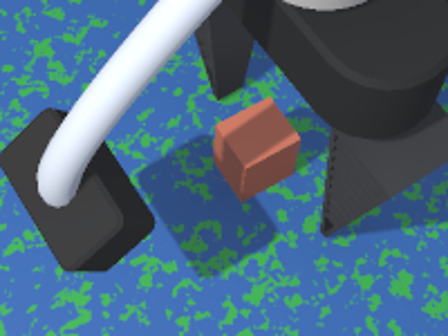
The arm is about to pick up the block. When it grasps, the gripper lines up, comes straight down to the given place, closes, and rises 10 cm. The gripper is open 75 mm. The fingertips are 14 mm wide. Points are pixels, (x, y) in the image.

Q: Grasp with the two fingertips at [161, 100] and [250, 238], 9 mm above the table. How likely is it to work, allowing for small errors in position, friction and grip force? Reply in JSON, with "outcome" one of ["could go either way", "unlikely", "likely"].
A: {"outcome": "could go either way"}
